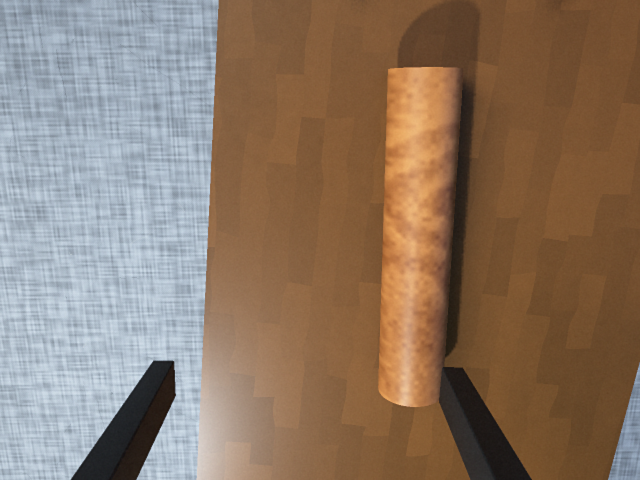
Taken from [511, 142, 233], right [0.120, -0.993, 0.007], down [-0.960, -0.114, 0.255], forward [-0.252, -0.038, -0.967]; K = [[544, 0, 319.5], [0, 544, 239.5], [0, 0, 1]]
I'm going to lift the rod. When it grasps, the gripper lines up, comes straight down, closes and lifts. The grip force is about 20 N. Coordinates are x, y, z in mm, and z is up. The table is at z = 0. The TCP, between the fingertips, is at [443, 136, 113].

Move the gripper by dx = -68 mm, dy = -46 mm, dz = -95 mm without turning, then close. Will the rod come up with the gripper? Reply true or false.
false

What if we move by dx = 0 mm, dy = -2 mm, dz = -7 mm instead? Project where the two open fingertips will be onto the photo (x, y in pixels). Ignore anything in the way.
[188, 366] and [441, 372]
